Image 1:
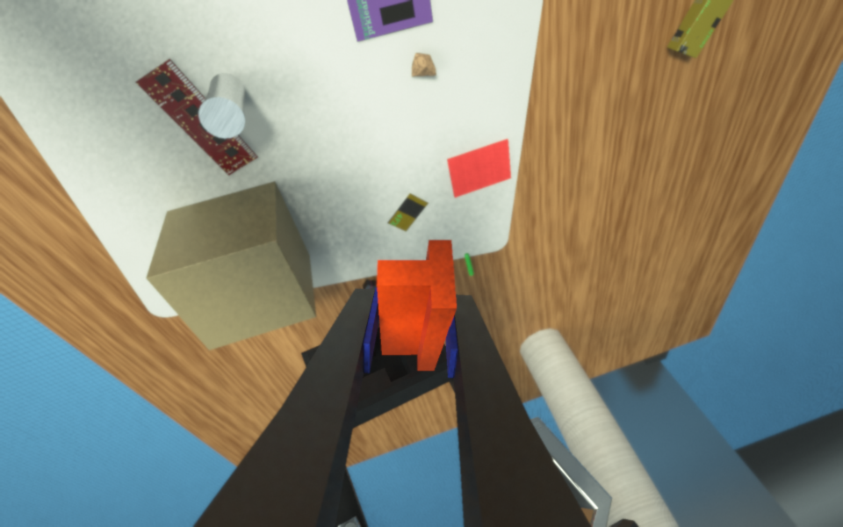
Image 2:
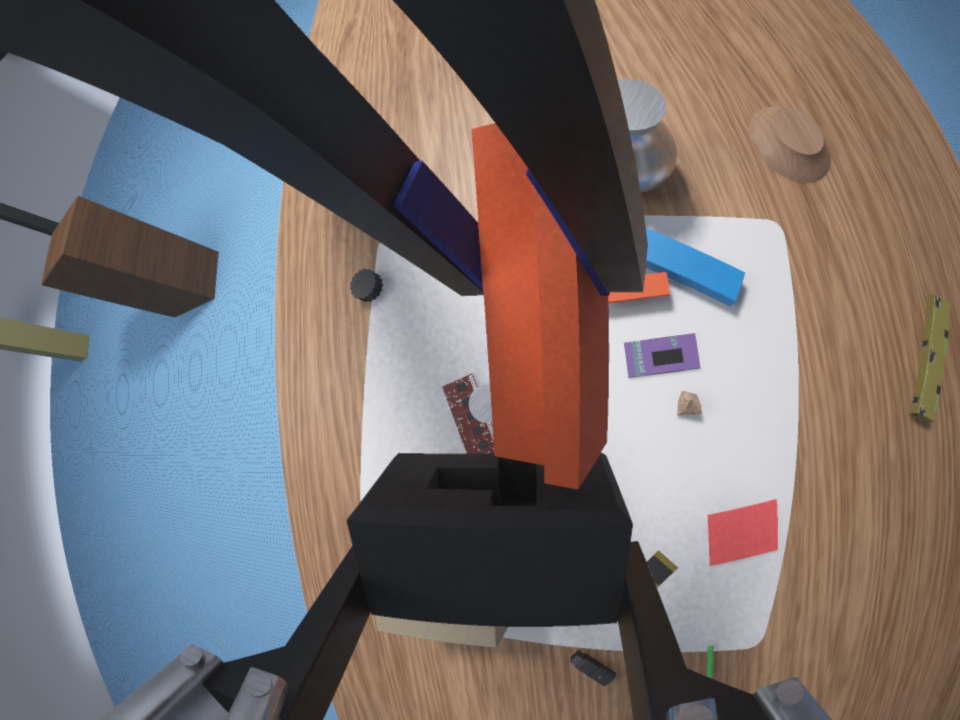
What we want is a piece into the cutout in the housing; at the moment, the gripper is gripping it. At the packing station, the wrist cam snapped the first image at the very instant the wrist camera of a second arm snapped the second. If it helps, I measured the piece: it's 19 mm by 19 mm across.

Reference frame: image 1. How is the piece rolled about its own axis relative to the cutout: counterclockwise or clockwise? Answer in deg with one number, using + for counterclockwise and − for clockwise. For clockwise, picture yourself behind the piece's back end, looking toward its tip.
-24
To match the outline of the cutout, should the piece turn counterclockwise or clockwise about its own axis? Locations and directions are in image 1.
Counterclockwise
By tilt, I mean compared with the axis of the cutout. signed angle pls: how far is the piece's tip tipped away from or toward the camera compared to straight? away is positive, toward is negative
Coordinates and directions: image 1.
+2°
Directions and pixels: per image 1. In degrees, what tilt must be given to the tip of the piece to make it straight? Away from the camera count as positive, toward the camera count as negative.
-2°
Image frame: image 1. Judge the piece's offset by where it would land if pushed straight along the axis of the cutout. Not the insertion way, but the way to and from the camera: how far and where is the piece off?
2.5 mm too far from the camera
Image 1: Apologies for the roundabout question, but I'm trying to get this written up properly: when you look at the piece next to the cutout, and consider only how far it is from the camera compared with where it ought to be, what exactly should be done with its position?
Move it closer to the camera
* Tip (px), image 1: [407, 345]
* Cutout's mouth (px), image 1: [374, 358]
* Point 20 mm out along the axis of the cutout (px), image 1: [371, 340]
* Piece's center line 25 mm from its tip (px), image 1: [410, 322]
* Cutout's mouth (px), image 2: [483, 478]
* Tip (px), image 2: [546, 456]
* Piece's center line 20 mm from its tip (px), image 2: [544, 353]
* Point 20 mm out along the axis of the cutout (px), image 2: [477, 383]
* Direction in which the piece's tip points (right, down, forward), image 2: [0.07, 0.97, 0.23]
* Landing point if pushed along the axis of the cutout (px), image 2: [546, 483]
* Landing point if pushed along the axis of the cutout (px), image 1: [407, 350]
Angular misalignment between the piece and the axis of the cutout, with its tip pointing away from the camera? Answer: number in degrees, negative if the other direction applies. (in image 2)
2
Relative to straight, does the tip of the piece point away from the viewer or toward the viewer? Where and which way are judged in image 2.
away
